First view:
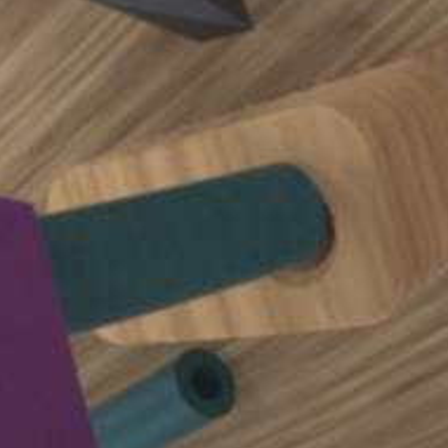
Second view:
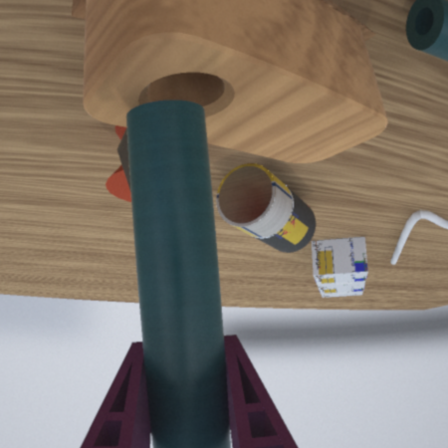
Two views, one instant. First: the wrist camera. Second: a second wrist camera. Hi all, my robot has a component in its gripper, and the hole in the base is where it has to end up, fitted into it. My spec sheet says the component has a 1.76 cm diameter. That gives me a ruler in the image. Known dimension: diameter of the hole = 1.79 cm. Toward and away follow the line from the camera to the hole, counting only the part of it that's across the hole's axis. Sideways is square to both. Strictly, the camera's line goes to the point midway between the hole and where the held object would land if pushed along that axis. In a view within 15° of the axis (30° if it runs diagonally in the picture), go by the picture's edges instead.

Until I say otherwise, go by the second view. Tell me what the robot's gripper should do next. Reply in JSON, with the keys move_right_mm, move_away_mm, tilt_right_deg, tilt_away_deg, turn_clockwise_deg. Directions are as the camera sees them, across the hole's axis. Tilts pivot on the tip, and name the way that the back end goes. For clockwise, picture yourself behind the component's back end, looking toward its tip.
{"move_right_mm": 5.1, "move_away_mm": -0.1, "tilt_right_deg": 0, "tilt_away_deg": -9, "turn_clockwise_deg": 0}
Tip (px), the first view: (285, 214)
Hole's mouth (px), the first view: (284, 227)
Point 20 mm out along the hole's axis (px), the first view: (207, 268)
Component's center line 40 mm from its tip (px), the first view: (85, 268)
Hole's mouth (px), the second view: (186, 98)
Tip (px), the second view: (165, 114)
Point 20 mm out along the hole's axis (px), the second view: (194, 180)
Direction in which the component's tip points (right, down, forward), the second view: [-0.08, -1.00, 0.04]
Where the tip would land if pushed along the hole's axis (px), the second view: (164, 100)
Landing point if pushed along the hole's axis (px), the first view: (297, 207)
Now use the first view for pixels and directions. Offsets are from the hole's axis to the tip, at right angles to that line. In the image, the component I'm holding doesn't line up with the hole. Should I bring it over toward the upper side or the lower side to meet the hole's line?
lower
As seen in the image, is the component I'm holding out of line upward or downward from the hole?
upward
